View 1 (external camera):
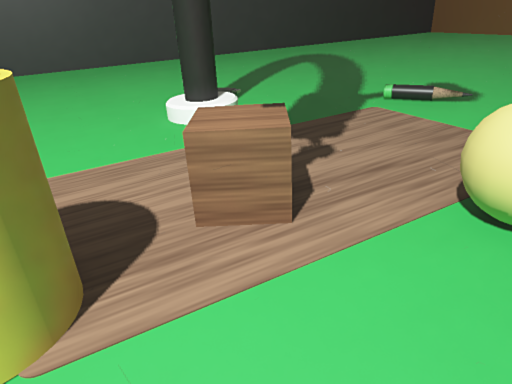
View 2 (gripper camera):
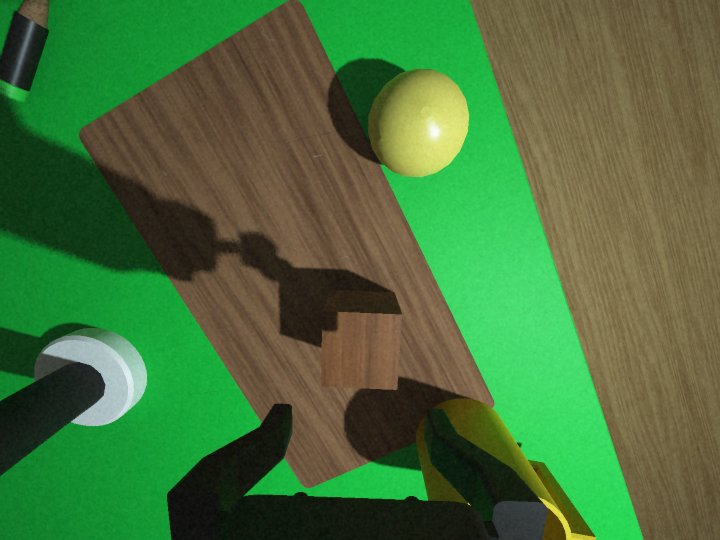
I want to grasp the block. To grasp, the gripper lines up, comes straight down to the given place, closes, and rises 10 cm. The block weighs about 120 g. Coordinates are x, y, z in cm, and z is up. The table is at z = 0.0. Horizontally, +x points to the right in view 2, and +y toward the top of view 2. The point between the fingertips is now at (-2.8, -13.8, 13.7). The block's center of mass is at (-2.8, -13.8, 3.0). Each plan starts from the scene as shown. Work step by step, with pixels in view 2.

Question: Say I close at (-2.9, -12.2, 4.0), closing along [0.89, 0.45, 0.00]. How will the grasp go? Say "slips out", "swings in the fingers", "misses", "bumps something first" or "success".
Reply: Open fingertips: (323, 338) and (398, 303)
Their height above the table: 4.0 cm
Way in: a finger hits the block at (324, 360).
Answer: bumps something first

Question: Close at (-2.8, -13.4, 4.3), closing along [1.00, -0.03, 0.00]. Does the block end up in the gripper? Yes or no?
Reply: Open fingertips: (319, 335) and (402, 338)
Their height above the table: 4.3 cm
Way in: clear.
The fingers overlap it by 1.7 cm from their tips.
Width at the pads: 5.6 cm
Once gripped, the pads press on it head-on.
Weight: about 120 g
Center of mass: (361, 335), 0.4 cm horizontally from the middle of where it's gripped
The pads can hold that.
Answer: Yes

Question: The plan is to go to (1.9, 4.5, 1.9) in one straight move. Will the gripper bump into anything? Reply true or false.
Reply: Path of the gripper's tip: (358, 422) to (425, 96)
Height above the table: 13.7 cm to 1.9 cm
After 17.2 cm, a finger hits the ball at (463, 141).
Answer: true

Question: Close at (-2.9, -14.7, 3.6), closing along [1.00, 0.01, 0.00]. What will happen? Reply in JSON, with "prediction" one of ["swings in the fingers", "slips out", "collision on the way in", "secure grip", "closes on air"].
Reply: Open fingertips: (320, 348) and (400, 348)
Their height above the table: 3.6 cm
Way in: clear.
The fingers overlap it by 2.4 cm from their tips.
Width at the pads: 5.7 cm
Once gripped, the pads press on it head-on.
Weight: about 120 g
Center of mass: (361, 335), 0.9 cm horizontally from the middle of where it's gripped
The pads can hold that.
Answer: {"prediction": "secure grip"}

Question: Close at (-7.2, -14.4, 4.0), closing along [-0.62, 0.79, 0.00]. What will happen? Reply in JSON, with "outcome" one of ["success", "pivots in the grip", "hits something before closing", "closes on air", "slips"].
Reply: Open fingertips: (279, 316) and (331, 376)
Their height above the table: 4.0 cm
Way in: a finger hits the block at (338, 385).
Answer: {"outcome": "hits something before closing"}
